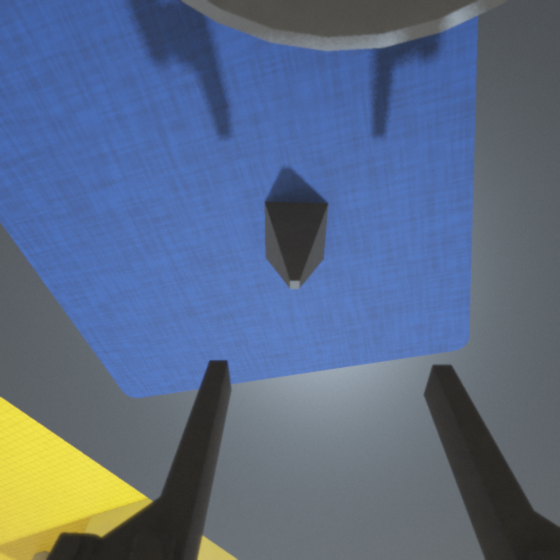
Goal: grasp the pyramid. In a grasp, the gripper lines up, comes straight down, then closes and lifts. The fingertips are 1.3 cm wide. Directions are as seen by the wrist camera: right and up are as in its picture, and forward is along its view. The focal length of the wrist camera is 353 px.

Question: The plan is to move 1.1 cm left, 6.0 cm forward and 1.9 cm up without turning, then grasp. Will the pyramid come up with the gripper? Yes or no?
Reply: No
